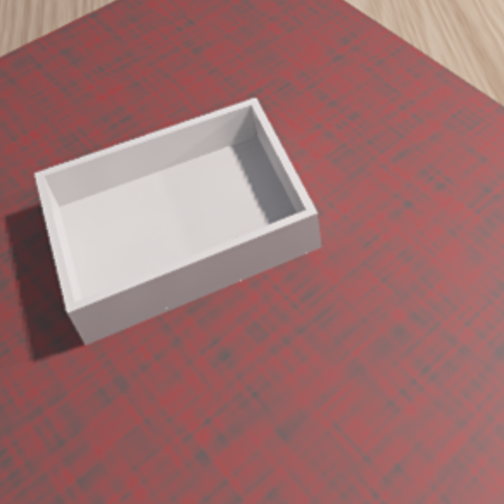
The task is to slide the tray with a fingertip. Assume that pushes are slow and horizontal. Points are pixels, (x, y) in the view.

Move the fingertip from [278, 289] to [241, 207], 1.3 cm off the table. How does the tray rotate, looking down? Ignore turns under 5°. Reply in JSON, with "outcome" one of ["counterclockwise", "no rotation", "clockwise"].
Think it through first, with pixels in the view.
In the view, it goes mostly up.
The center of mass is at [180, 216]. Projected to the push's height, it's at [179, 212].
The push's line passes right of the center of mass.
Pushing up, right of the center of mass, turns it counterclockwise.
Answer: {"outcome": "counterclockwise"}
